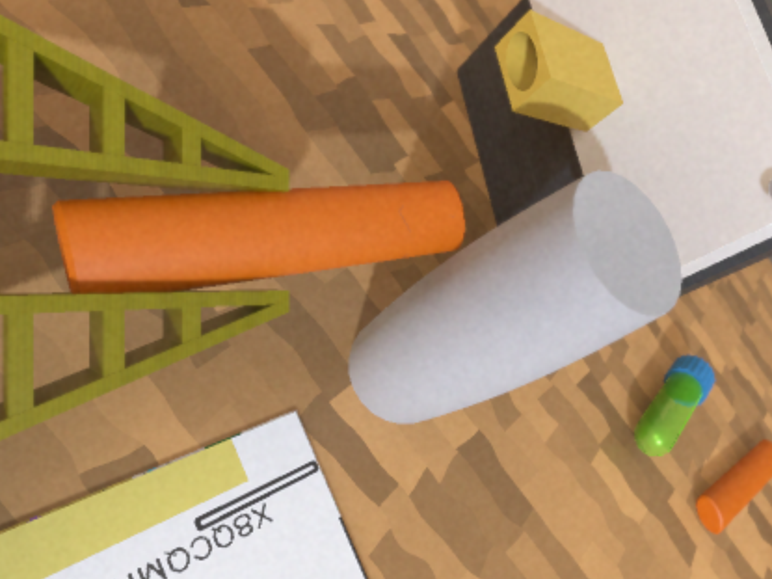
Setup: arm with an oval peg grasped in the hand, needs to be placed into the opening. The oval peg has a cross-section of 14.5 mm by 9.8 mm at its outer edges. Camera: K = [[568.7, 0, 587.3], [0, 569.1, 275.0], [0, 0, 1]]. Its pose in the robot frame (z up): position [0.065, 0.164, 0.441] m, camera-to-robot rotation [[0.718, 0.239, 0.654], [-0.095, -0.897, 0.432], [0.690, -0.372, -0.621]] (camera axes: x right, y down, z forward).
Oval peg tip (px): [453, 215]
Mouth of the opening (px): [521, 61]
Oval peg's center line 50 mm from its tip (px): [159, 244]
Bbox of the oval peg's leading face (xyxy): [441, 184, 464, 246]
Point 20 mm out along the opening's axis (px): [447, 33]
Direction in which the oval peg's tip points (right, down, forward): [0.70, -0.16, 0.69]
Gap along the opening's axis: 18 mm
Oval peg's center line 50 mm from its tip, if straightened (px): [157, 188]
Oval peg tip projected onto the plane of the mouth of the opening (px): [519, 221]
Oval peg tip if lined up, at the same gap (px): [455, 36]

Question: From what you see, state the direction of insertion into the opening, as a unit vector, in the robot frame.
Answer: [0.97, 0.26, 0.00]

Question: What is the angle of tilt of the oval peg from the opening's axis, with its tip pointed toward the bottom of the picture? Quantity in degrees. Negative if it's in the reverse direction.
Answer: -10

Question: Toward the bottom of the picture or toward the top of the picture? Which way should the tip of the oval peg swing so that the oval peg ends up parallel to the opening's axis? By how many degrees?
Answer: Down, 10 degrees

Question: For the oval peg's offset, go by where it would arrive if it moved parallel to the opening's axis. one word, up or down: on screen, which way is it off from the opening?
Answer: down

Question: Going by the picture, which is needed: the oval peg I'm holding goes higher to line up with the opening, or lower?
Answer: higher

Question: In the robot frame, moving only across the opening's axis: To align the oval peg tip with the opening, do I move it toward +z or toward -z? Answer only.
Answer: +z

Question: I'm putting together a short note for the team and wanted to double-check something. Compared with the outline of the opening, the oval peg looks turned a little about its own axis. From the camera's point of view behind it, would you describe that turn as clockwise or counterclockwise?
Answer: Clockwise

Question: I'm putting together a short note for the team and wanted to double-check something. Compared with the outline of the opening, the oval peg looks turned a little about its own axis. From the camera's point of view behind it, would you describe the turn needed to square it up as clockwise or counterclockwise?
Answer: Counterclockwise

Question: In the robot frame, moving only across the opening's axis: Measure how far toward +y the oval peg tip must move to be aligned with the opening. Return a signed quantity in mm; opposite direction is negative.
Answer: 33

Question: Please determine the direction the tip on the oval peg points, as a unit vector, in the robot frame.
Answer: [0.92, 0.38, 0.11]

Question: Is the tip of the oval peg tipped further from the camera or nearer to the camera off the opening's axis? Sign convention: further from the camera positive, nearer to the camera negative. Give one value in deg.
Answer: 0
